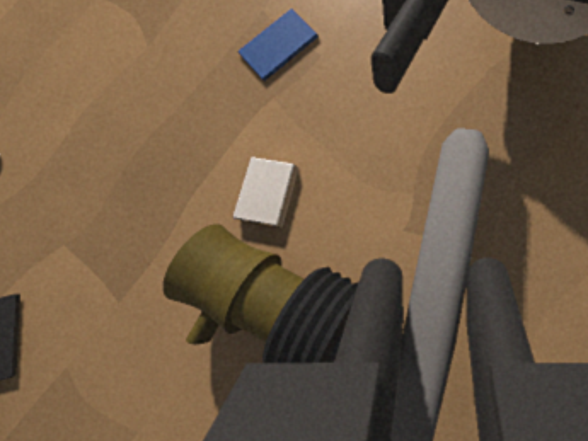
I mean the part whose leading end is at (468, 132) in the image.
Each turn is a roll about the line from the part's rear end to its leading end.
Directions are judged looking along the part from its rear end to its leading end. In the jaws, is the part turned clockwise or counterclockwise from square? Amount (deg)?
counterclockwise, 16°
